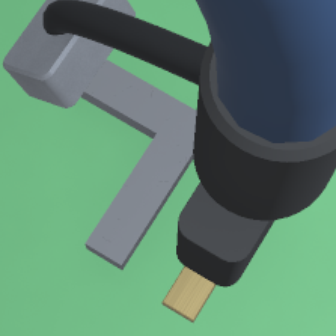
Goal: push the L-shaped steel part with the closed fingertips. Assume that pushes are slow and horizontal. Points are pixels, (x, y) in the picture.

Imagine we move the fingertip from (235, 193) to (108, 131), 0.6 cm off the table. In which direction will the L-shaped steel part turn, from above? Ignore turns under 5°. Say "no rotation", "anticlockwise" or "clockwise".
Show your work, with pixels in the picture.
In the picture, it goes mostly left.
The center of mass is at (136, 145).
The push's line passes through the center of mass.
Pushing left, through the center of mass, slides it with almost no turn.
Answer: no rotation
